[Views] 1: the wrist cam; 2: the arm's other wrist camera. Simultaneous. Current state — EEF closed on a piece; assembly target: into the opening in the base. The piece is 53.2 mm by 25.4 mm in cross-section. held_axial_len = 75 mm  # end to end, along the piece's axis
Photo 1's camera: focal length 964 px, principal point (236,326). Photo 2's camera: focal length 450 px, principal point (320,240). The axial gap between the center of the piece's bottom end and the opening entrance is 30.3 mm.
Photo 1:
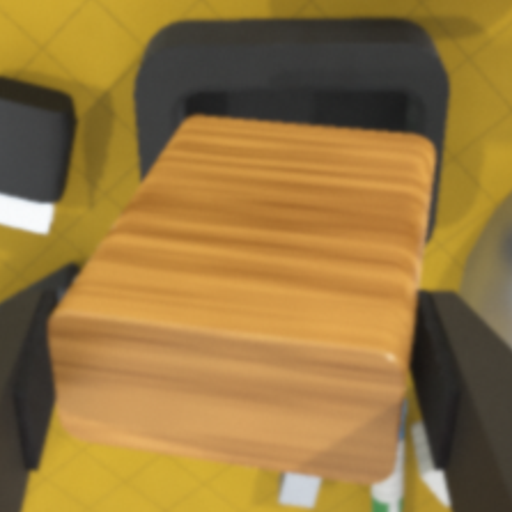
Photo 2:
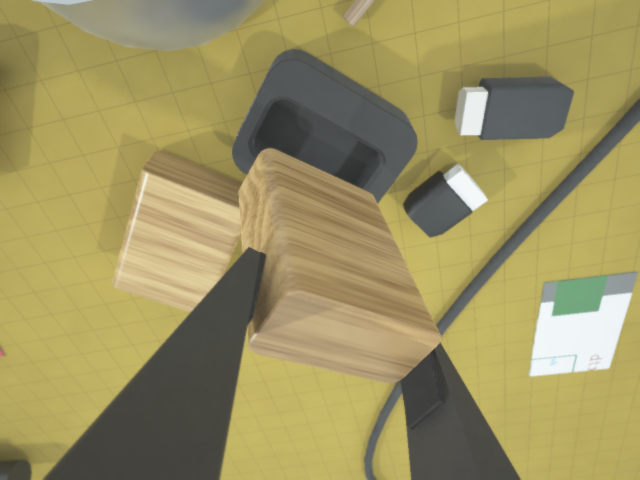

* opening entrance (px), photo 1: (296,150)
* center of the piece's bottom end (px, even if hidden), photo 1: (302,181)
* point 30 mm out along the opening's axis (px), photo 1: (300,208)
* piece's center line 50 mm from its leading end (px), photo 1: (254,310)
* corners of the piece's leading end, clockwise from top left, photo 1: (181,115), (435,137), (421,245), (184,219)
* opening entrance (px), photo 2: (317,154)
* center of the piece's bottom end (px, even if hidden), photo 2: (308,196)
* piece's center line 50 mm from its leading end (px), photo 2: (332,282)
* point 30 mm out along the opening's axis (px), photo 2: (317,184)
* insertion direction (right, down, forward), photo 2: [0.00, -0.56, 0.83]
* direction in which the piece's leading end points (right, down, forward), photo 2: [-0.17, -0.62, 0.76]
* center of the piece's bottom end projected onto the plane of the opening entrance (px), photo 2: (309,165)
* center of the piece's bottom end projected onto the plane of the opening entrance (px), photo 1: (299,125)
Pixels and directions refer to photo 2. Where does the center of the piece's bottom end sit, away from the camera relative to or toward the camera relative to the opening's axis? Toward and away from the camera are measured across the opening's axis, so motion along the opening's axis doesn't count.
away
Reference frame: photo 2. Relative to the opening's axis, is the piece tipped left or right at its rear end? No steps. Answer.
right
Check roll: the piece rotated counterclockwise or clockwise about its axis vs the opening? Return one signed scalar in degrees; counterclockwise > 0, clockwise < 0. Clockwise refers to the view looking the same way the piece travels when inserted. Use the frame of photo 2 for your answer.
-1
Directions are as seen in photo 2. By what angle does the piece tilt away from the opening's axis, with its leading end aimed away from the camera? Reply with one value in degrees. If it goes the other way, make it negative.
-5
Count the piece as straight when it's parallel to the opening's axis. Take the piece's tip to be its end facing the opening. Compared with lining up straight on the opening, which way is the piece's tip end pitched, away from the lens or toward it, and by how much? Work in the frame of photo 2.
Toward the lens, 5°
